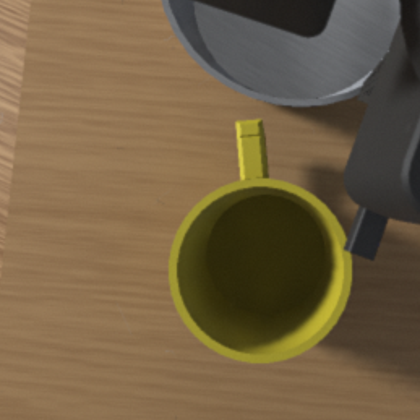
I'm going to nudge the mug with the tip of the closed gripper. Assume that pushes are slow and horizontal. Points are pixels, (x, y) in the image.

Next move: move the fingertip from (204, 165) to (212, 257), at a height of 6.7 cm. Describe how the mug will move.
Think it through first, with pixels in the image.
In the image, it goes mostly down.
The center of mass is at (263, 247). Projected to the push's height, it's at (261, 251).
The push's line passes left of the center of mass.
Pushing down, left of the center of mass, turns it counterclockwise.
Answer: It slides, and turns counterclockwise by about 35° (seen from above).
